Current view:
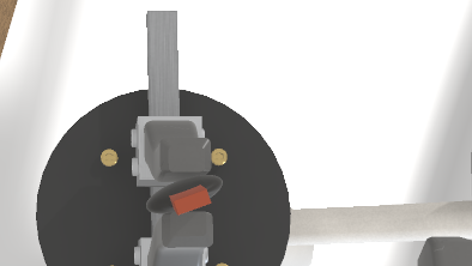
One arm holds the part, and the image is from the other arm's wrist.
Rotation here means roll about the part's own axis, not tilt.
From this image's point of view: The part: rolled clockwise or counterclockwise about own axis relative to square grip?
counterclockwise
